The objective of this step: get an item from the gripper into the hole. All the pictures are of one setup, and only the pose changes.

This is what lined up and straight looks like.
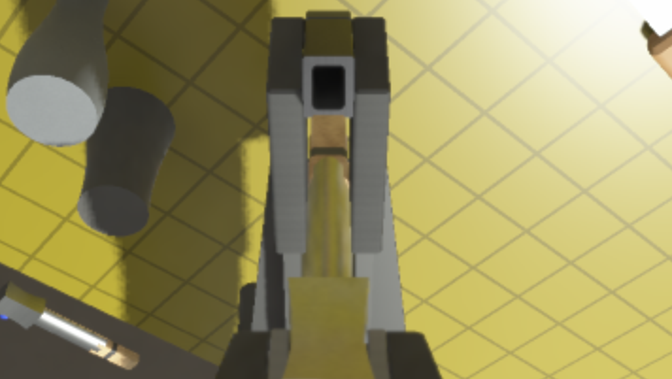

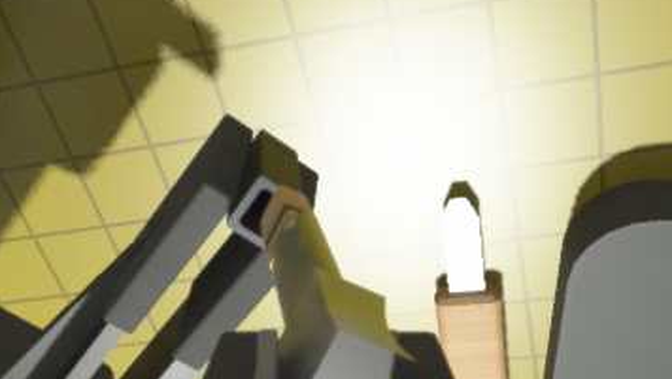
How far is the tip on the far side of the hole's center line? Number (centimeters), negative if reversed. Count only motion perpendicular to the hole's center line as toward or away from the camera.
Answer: -0.40
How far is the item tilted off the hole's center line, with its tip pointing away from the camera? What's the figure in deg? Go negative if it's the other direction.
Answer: 8
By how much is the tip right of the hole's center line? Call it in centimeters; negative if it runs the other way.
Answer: 0.33

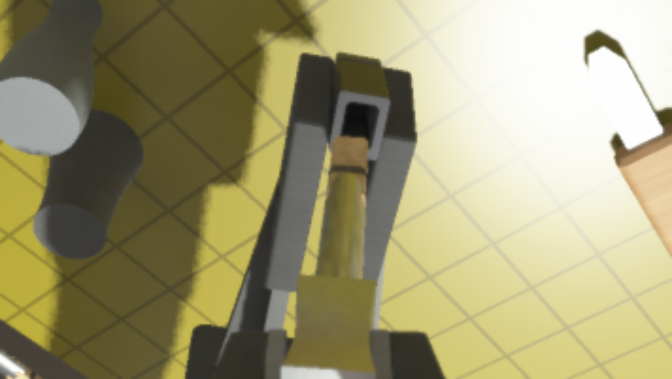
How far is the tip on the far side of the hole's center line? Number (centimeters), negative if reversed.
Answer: 0.00
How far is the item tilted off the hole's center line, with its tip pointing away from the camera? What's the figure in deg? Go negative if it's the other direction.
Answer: 0
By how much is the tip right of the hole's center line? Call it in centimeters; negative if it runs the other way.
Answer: -0.22

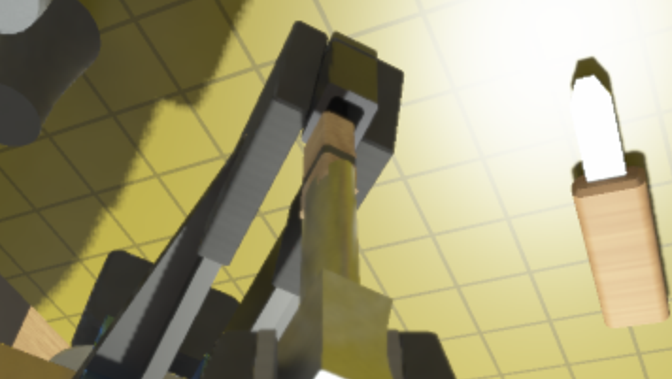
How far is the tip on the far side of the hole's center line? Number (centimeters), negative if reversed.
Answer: 0.05
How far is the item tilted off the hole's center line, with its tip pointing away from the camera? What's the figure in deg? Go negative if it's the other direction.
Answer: 0
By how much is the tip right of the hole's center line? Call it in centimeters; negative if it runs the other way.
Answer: -0.14
